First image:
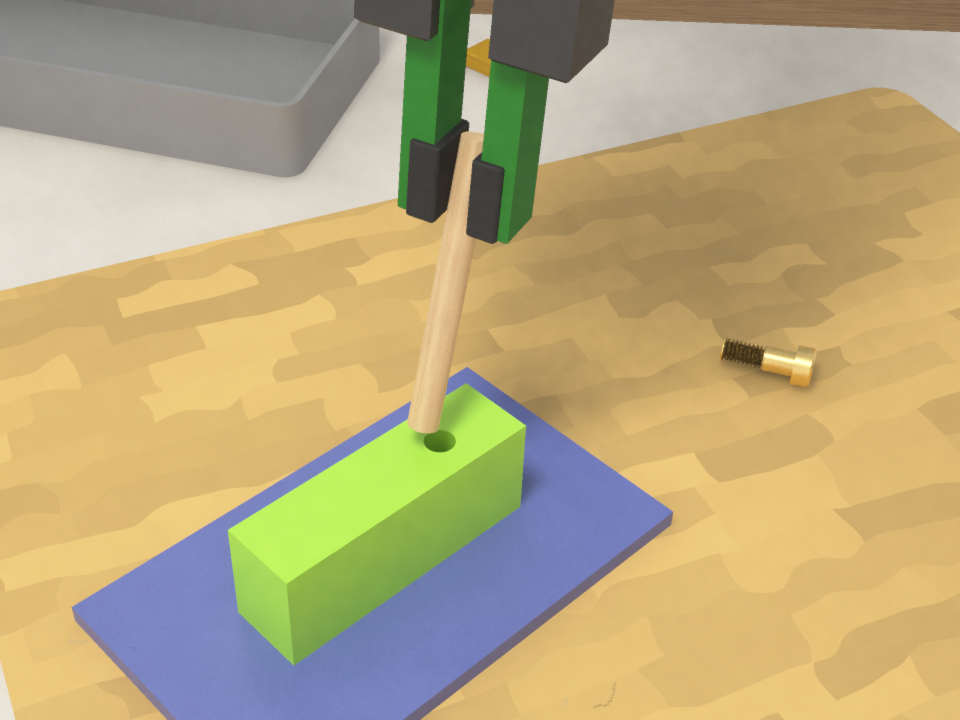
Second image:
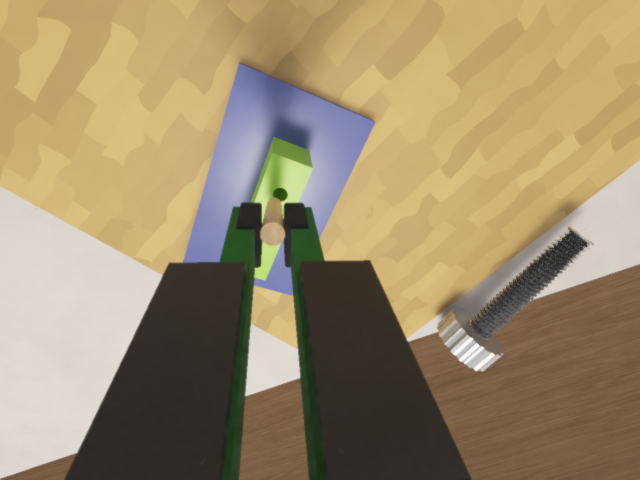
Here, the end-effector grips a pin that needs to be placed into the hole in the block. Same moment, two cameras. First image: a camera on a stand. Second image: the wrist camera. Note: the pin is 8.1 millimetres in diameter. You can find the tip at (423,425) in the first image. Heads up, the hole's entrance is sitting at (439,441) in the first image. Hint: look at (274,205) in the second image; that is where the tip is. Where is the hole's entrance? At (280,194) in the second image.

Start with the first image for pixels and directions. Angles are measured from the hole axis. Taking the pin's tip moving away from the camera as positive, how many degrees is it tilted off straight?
-16°

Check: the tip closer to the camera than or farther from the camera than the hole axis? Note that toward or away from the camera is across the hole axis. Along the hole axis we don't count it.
closer
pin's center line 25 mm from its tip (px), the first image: (440,336)
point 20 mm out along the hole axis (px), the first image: (440,382)
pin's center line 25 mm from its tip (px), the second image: (273,212)
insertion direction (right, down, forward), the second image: [-0.08, -0.52, 0.85]
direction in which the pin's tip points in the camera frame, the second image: [-0.12, -0.22, 0.97]
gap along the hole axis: 7 mm
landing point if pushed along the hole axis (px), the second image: (274,199)
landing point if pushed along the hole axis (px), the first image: (422,444)

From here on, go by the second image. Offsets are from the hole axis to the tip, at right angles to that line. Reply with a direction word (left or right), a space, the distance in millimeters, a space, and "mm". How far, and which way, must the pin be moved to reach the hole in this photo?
right 3 mm

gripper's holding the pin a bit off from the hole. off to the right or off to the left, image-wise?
to the left
